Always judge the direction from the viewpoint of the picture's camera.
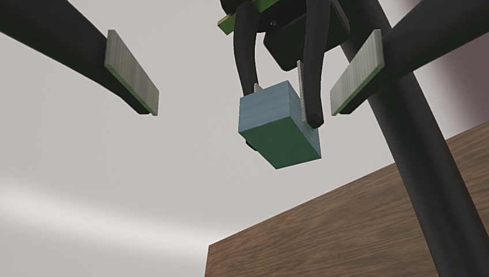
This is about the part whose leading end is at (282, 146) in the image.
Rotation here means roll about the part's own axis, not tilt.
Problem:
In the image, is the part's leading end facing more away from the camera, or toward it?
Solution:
Toward
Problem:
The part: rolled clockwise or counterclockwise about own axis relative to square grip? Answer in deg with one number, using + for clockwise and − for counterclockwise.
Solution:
8
